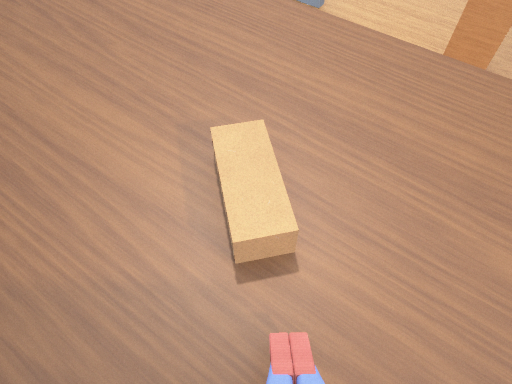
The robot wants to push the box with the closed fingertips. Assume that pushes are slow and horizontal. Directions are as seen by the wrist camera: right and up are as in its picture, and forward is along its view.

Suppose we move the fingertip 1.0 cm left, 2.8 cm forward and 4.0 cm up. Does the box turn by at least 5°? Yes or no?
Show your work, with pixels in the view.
The push goes from [288, 339] to [263, 236].
In the view, it goes mostly up.
The center of mass is at [250, 186].
The push's line passes through the center of mass.
Pushing up, through the center of mass, slides it with almost no turn.
Answer: No
